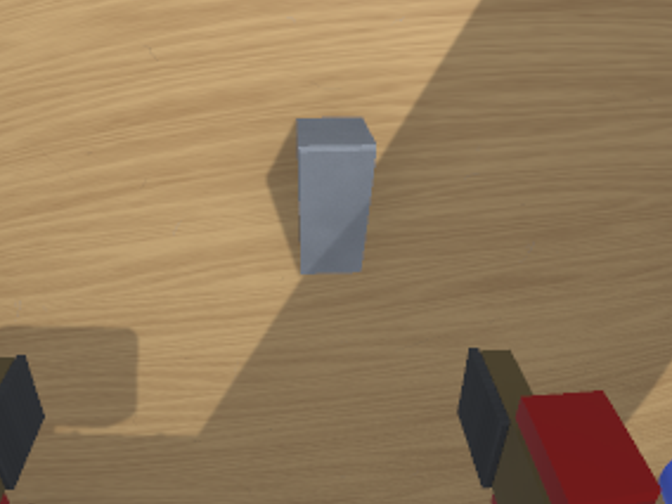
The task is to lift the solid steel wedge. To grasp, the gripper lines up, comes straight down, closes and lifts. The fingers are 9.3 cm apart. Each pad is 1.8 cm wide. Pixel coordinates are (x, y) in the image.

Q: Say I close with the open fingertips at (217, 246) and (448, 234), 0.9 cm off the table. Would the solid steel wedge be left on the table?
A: No
